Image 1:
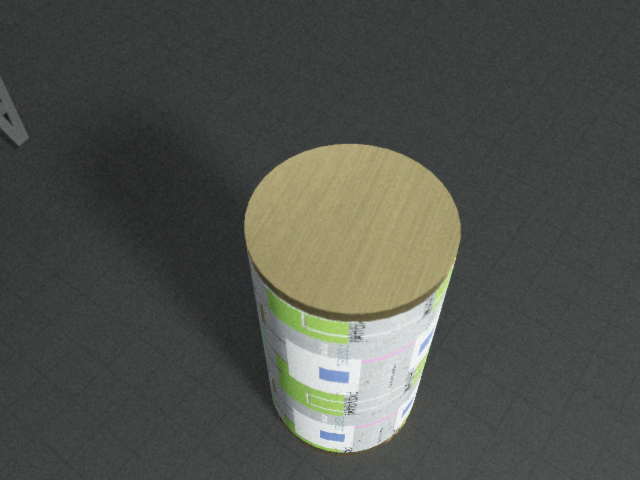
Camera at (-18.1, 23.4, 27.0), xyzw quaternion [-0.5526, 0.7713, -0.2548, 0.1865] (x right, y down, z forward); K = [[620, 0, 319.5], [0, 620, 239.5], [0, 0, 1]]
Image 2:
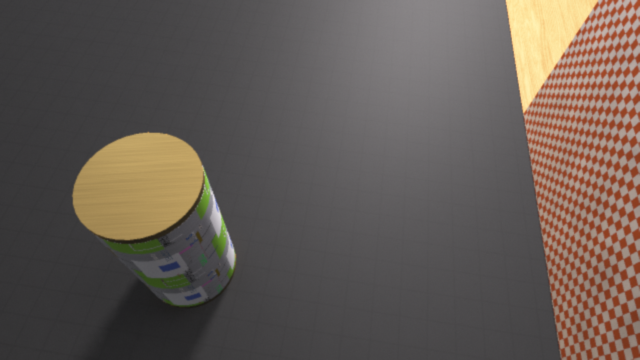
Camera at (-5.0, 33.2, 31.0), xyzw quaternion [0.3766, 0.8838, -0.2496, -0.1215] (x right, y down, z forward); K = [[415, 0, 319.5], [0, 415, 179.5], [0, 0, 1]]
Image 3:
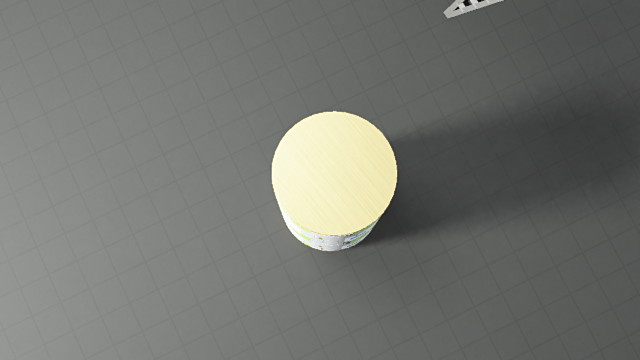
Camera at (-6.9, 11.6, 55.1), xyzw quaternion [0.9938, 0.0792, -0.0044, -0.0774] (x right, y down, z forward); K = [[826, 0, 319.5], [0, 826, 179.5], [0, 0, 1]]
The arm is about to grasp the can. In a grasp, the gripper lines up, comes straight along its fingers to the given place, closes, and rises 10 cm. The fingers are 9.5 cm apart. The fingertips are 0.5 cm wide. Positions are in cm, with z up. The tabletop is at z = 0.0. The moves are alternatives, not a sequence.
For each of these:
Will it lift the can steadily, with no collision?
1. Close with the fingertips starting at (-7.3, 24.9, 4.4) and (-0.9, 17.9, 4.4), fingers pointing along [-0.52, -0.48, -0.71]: No
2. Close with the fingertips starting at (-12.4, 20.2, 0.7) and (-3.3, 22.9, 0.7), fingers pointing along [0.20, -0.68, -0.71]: No
